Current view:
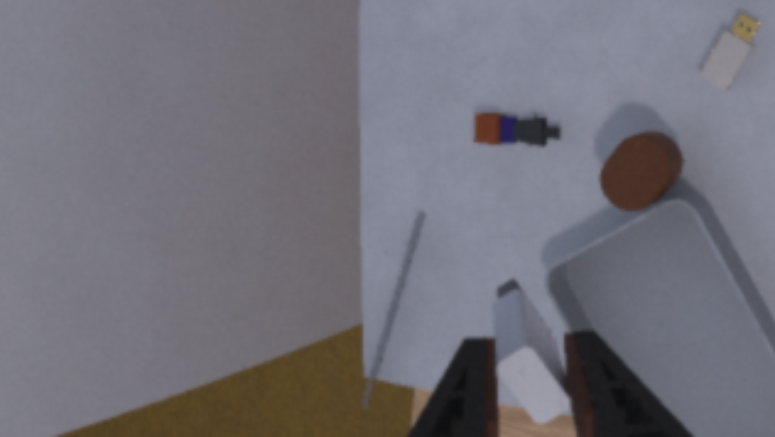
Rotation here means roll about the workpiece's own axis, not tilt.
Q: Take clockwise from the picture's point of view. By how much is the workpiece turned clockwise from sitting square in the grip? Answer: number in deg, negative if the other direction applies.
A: -30
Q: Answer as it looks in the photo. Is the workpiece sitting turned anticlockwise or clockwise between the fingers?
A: anticlockwise
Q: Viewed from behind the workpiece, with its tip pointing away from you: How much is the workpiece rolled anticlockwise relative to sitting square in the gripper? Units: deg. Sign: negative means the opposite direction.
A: 30
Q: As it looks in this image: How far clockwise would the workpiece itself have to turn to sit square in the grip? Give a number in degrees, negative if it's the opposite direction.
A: 30
